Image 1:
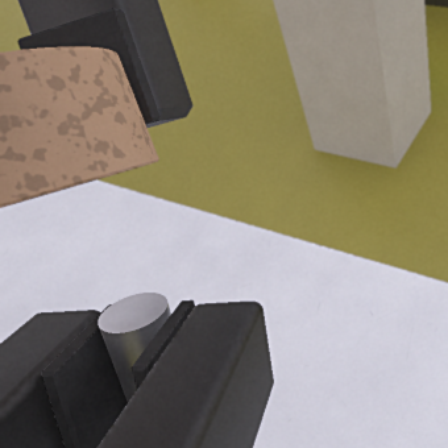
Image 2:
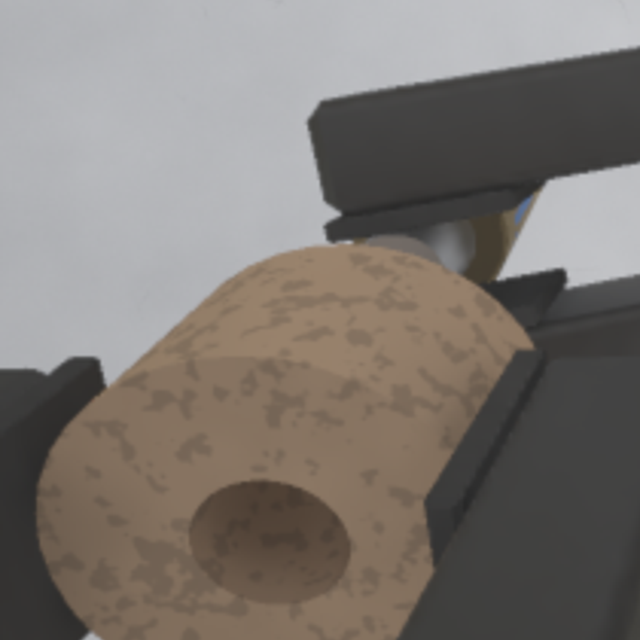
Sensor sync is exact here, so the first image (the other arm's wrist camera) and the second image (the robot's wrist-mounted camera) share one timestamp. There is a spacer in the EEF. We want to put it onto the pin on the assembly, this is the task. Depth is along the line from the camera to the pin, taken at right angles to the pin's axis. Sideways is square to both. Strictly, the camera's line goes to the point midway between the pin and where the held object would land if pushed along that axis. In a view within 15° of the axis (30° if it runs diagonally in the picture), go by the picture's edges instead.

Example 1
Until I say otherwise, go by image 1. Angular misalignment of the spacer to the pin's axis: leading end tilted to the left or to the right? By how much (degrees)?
3° right
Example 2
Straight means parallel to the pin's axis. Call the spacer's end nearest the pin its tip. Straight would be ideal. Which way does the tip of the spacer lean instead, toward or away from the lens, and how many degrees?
Toward the lens, 20°
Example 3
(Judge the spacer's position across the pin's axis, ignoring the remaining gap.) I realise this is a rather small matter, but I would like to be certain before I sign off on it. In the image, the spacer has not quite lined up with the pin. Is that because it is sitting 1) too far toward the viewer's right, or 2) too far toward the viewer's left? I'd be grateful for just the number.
2
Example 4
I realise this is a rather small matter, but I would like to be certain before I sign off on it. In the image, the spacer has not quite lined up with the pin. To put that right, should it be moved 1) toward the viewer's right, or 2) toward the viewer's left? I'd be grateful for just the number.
1
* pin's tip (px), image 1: (133, 311)
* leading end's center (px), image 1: (47, 193)
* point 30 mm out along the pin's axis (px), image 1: (77, 144)
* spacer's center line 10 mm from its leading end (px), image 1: (18, 128)
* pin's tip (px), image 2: (393, 285)
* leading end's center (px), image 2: (369, 405)
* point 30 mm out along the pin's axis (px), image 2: (323, 363)
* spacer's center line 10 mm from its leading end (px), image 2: (316, 480)
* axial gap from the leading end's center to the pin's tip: 22.9 mm
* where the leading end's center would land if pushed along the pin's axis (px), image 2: (414, 339)
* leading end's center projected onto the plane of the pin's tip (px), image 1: (94, 317)
